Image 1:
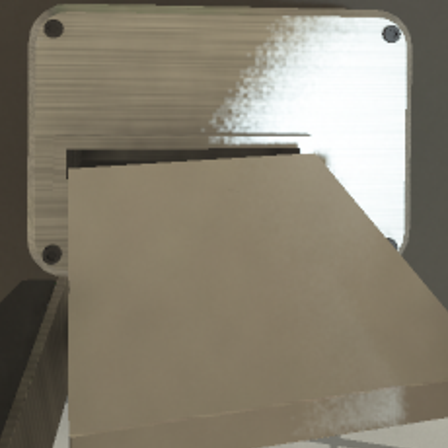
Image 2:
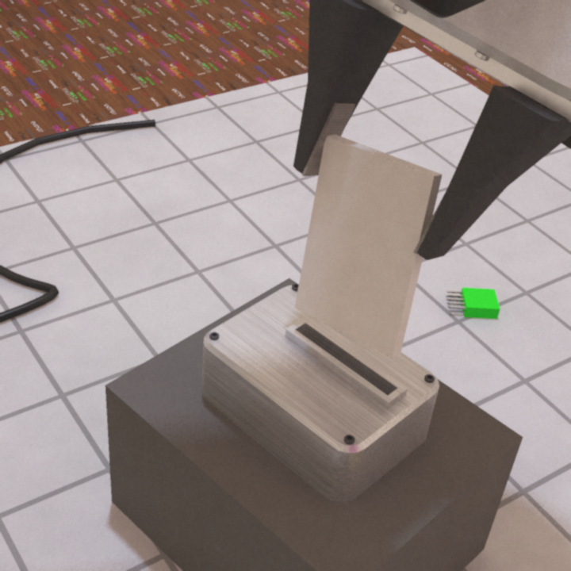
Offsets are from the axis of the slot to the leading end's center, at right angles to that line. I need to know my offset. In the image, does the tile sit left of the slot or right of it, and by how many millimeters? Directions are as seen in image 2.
Left of it, 1.4 mm
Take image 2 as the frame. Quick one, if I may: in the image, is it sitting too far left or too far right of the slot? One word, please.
left
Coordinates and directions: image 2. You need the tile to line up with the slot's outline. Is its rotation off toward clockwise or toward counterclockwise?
It's off toward counterclockwise.
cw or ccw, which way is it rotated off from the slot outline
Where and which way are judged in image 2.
ccw
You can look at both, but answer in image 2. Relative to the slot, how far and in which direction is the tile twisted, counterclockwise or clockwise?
It's twisted 2° counterclockwise.
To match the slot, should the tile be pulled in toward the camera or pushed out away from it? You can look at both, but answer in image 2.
Pulled in
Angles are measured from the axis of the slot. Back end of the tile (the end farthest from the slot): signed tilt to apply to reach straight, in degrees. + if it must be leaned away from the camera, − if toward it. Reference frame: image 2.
-16°
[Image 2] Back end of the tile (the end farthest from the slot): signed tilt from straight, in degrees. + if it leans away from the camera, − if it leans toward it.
16°
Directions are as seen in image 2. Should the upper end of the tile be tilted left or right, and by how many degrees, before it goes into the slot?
Left, 2 degrees
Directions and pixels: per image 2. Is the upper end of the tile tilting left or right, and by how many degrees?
Right, 2 degrees
